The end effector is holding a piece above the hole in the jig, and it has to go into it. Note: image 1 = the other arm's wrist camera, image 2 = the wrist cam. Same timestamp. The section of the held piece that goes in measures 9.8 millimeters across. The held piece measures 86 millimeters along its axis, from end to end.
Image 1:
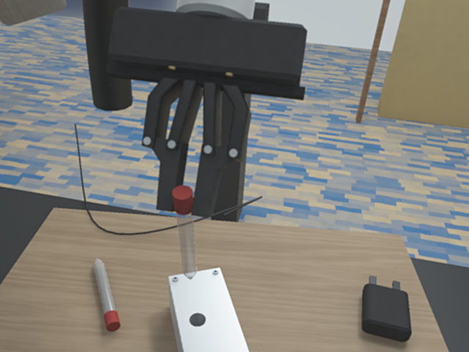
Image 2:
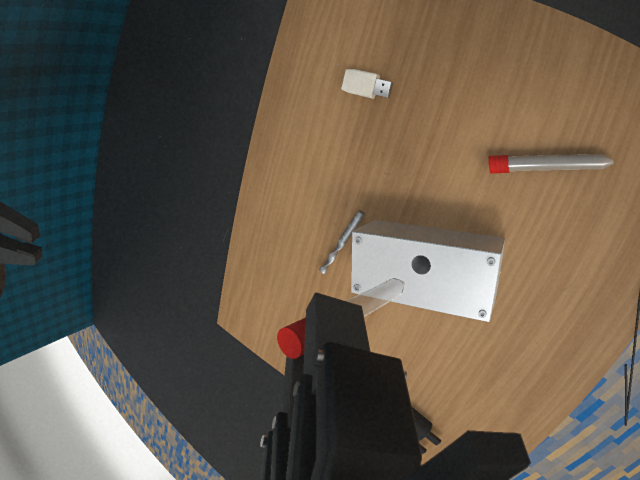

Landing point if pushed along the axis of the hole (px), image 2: (425, 258)
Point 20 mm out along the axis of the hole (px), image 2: (411, 275)
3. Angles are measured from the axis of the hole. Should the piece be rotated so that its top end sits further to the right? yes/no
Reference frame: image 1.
yes
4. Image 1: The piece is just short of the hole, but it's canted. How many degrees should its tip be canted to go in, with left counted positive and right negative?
+3°
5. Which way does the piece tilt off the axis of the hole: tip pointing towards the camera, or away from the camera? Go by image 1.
Away
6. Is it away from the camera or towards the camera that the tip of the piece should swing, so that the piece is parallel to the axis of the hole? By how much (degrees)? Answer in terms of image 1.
9° towards
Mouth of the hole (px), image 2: (421, 265)
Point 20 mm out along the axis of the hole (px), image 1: (197, 302)
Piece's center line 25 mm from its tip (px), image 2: (378, 296)
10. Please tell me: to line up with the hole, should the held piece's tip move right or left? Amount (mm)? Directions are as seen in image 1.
5.2 mm right
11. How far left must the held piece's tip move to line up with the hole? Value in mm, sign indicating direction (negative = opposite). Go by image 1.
-5.2
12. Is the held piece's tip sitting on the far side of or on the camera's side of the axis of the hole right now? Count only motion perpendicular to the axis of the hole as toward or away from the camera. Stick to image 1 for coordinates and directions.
Far side
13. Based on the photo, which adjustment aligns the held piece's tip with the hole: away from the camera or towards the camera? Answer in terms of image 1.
Towards
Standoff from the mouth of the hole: 44.0 mm
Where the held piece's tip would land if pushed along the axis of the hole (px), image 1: (190, 318)
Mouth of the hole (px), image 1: (197, 319)
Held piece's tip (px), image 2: (402, 282)
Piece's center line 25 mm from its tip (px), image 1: (188, 256)
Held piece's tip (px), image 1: (190, 278)
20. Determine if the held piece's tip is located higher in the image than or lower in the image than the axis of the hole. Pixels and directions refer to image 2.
Higher
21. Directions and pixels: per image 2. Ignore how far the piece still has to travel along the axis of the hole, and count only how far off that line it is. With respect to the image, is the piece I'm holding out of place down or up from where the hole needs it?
up
